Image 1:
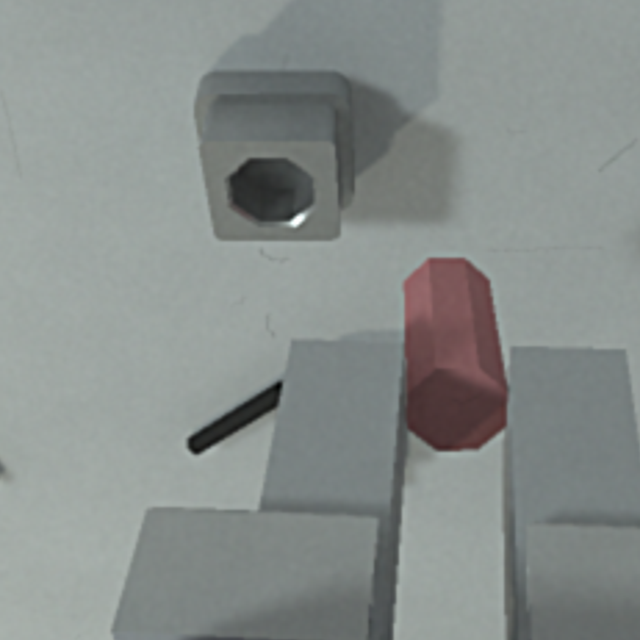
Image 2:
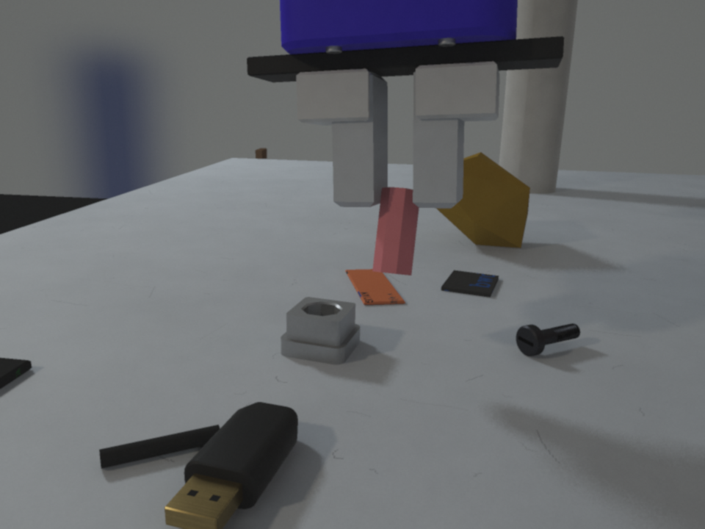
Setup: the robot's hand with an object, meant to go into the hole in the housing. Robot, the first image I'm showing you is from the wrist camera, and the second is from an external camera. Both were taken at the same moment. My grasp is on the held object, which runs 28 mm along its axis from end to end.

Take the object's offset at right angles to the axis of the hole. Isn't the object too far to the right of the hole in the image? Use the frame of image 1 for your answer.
Yes
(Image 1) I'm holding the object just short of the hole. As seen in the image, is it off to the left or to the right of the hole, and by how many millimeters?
To the right, 26.8 mm
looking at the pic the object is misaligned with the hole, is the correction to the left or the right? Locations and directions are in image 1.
to the left
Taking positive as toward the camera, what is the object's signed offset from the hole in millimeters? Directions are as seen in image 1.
-3.0 mm
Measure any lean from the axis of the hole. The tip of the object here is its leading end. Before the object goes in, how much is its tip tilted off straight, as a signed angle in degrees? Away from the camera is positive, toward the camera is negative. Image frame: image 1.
+16.6°
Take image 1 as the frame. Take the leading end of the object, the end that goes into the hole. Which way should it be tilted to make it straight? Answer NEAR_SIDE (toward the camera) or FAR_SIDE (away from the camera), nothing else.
NEAR_SIDE
